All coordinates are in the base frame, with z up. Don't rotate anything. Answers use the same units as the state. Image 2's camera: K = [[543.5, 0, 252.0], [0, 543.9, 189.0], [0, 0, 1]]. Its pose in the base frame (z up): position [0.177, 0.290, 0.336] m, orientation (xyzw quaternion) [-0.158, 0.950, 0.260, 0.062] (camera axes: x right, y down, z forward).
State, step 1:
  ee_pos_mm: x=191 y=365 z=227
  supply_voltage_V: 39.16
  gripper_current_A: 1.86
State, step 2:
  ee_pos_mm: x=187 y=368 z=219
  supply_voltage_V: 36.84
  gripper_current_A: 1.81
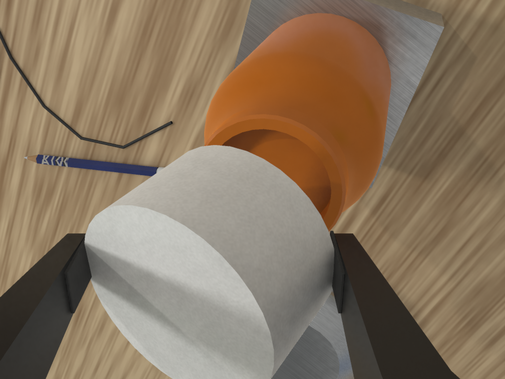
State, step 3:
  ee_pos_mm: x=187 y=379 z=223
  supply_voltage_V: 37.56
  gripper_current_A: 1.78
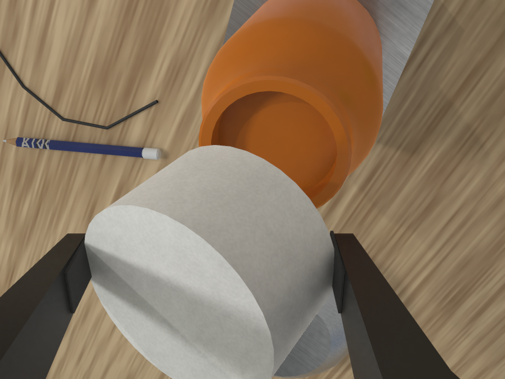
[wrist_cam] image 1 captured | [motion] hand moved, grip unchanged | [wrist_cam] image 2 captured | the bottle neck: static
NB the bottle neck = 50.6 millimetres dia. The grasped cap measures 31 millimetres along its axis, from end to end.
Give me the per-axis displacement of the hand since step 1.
x=-4 y=14 z=-4
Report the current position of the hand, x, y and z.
x=187 y=379 z=223
